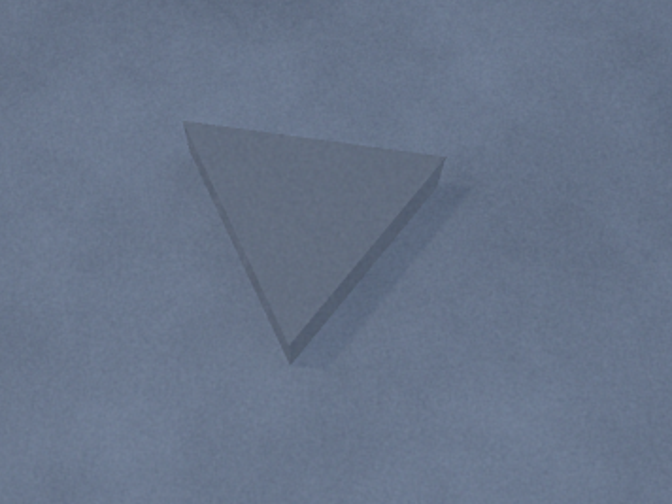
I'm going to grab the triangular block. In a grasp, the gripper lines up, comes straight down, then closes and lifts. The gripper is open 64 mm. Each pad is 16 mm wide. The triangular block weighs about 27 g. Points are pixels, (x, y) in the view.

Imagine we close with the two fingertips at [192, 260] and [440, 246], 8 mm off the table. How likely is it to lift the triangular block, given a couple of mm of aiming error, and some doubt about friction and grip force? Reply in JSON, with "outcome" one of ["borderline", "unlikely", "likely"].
{"outcome": "borderline"}
